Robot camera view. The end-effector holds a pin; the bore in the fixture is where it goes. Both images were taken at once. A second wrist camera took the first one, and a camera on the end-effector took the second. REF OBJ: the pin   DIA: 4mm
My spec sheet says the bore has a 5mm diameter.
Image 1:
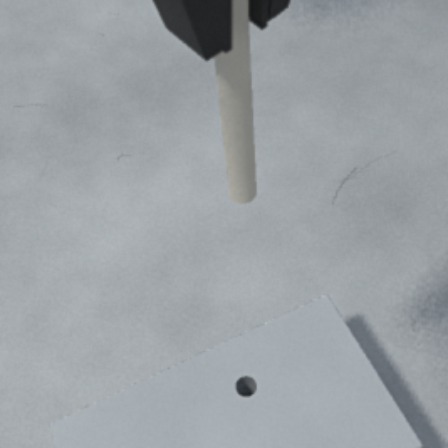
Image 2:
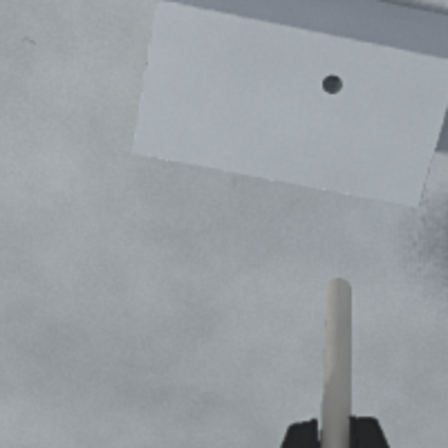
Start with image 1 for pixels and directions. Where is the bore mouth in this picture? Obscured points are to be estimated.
(246, 386)
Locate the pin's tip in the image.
(242, 193)
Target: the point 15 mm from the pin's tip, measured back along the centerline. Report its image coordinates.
(237, 123)
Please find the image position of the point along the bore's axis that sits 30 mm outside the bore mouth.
(240, 334)
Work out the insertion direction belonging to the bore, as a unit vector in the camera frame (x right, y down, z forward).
[0.06, 0.55, 0.83]
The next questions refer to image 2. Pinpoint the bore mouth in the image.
(332, 84)
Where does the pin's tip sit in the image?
(338, 286)
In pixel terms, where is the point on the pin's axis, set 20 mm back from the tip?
(337, 376)
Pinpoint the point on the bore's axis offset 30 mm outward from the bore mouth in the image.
(329, 146)
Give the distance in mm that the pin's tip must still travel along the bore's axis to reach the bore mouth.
76.0 mm
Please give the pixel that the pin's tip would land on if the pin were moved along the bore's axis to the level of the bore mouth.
(343, 85)
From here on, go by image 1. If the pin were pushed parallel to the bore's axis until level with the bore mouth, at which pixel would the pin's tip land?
(255, 380)
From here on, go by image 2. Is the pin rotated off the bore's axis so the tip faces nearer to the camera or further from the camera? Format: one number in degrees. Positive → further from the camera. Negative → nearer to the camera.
0.5
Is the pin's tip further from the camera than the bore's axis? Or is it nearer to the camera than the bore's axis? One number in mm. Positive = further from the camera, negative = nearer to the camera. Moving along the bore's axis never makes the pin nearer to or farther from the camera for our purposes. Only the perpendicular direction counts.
0.1
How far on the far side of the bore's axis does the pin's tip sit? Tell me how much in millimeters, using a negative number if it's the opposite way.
0.1
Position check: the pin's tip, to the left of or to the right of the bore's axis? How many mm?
2.6 mm right
